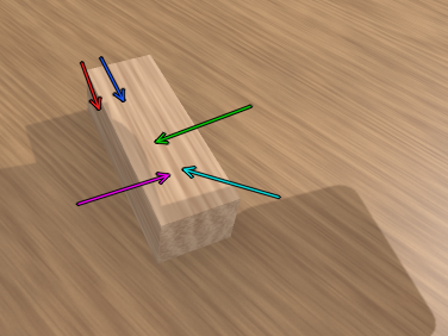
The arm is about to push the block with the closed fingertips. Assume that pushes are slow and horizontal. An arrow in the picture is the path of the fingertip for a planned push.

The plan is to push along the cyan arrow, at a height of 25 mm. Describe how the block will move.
It slides, and turns clockwise by about 15° (seen from above).
